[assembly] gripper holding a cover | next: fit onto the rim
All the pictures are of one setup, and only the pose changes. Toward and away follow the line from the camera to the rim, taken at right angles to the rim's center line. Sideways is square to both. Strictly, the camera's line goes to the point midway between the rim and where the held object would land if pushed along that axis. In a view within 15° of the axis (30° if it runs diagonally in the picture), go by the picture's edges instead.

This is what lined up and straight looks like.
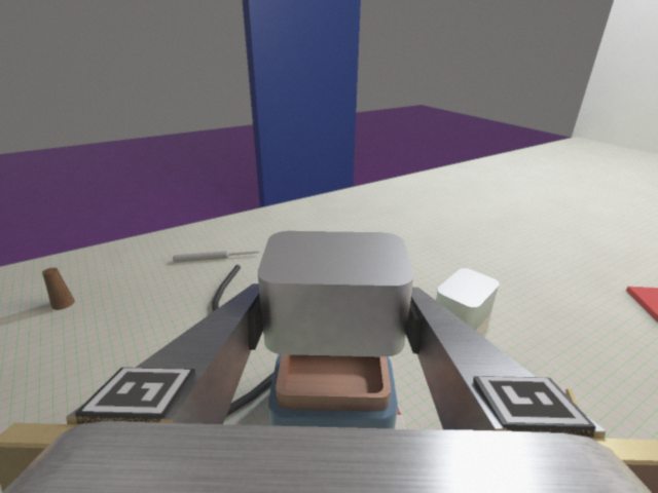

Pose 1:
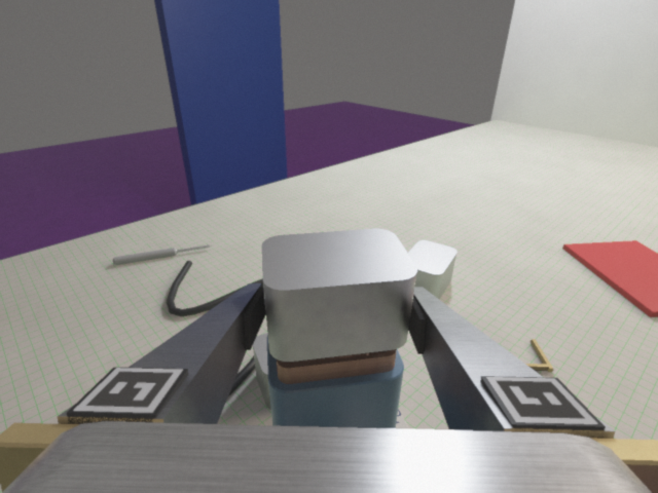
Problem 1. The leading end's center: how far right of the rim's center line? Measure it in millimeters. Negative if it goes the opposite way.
0.6
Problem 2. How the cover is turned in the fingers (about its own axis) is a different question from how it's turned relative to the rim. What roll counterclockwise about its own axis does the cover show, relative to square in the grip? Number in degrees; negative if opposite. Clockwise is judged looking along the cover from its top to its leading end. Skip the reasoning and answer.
11
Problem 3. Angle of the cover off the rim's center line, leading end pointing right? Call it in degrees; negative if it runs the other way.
0
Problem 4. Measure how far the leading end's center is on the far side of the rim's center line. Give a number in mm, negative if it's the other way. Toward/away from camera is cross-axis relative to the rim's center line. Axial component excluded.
0.2
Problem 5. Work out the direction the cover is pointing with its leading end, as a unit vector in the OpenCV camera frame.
[-0.01, 0.87, 0.50]
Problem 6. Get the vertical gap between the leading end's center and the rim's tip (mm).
6.2 mm

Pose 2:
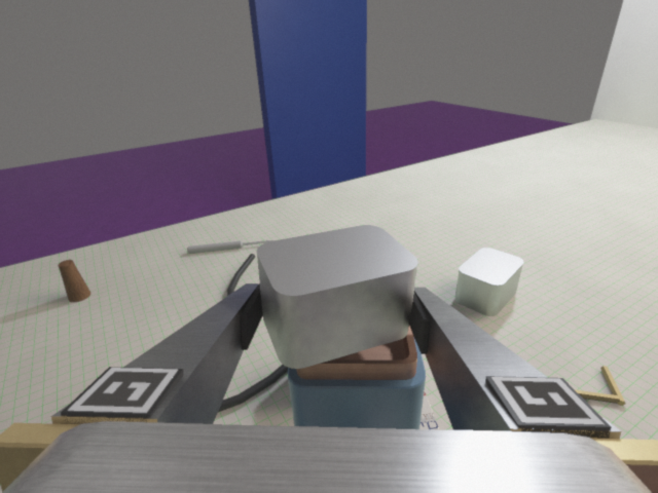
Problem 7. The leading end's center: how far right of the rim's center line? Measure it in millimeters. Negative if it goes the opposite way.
-8.7
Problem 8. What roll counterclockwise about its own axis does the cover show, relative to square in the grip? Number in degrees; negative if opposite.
23
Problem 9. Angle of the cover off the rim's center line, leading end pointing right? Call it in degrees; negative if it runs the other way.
-3
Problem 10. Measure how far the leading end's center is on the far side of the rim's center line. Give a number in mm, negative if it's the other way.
0.5
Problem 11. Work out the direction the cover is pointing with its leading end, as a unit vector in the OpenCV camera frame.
[-0.01, 0.87, 0.49]
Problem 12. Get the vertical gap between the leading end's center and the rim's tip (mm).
6.7 mm

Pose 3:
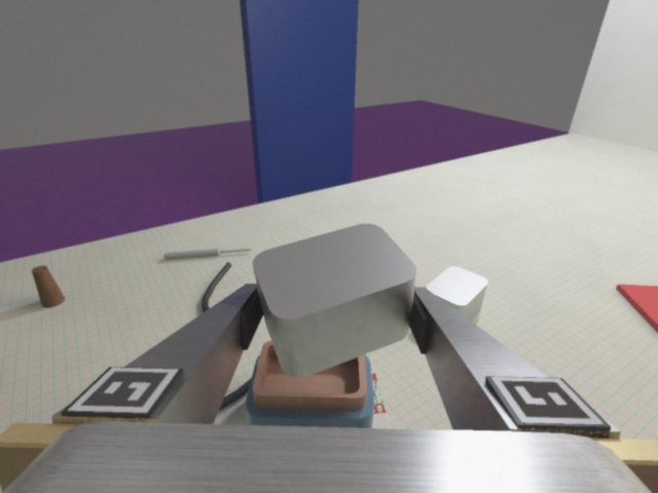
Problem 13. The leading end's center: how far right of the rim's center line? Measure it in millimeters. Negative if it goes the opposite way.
10.6
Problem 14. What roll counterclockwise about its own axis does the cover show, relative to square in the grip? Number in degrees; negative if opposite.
24
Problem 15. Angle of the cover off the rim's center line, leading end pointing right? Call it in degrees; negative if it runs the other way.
3
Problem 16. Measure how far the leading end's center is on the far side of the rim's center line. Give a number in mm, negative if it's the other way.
0.7
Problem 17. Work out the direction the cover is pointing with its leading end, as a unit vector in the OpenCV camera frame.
[0.04, 0.78, 0.62]
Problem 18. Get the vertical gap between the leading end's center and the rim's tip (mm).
25.1 mm

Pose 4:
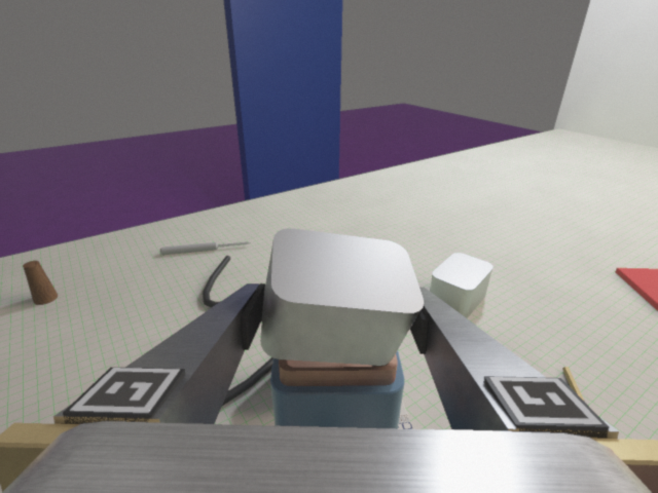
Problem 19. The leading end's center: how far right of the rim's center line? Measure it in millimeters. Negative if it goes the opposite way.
-4.4
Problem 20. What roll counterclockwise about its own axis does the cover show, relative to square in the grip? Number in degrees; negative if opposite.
6
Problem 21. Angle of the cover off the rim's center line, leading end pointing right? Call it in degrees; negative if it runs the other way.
-13
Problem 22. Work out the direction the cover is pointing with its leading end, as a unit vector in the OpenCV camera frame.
[-0.22, 0.75, 0.63]
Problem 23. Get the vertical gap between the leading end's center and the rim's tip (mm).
10.7 mm

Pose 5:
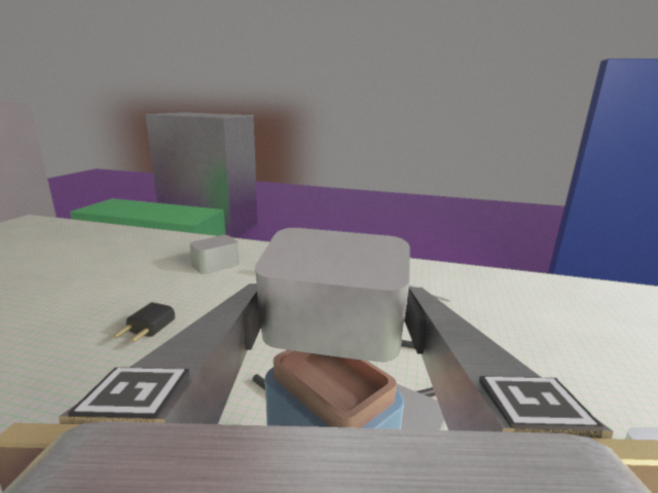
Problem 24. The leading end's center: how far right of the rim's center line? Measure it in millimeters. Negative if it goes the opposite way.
0.1
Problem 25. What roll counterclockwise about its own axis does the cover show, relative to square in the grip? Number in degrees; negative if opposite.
-9
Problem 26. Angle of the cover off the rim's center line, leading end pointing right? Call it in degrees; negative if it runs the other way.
1
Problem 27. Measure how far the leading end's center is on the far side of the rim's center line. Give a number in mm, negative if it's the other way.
2.7
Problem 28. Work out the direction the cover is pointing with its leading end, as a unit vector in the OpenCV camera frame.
[-0.01, 0.87, 0.49]
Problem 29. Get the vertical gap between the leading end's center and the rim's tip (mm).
22.1 mm

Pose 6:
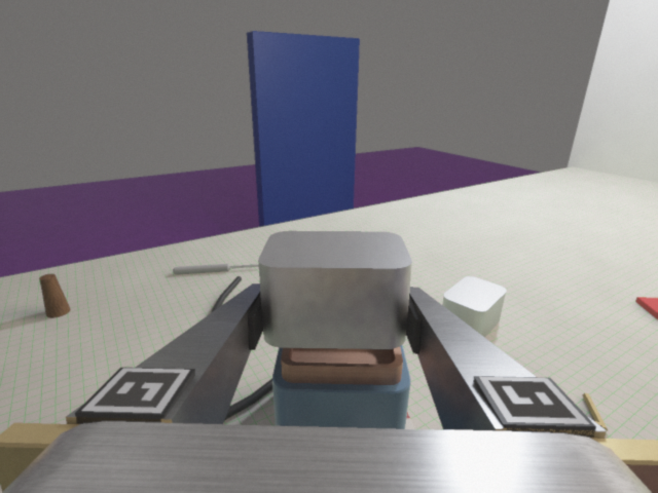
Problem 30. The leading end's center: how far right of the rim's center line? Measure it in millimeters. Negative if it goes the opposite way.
-3.2
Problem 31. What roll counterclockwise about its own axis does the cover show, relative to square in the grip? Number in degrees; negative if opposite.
0
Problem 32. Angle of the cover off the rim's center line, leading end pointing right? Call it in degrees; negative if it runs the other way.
1
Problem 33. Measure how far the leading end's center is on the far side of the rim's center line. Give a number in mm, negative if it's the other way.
-0.7
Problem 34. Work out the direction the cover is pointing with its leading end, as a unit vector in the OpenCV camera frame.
[0.00, 0.93, 0.36]
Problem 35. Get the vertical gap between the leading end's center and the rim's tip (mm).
10.4 mm

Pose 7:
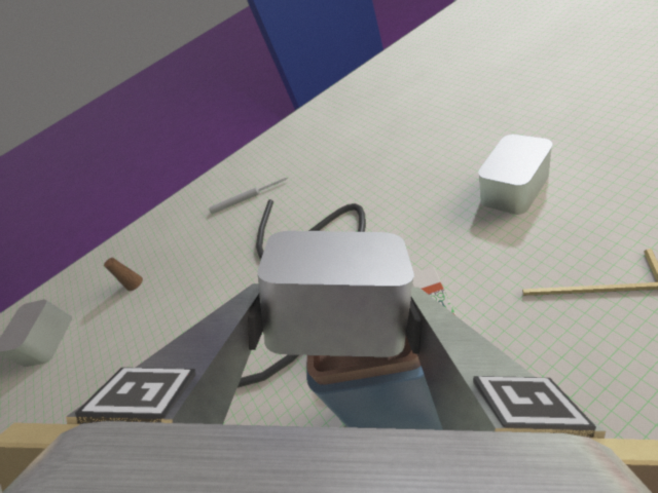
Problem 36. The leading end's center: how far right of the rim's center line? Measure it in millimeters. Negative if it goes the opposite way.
-6.4
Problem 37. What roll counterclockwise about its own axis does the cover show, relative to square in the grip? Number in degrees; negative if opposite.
0
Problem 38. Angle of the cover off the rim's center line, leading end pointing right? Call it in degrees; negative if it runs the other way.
-25
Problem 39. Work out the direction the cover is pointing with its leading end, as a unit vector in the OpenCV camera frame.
[-0.01, 0.87, 0.49]
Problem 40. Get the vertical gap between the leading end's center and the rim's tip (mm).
13.5 mm
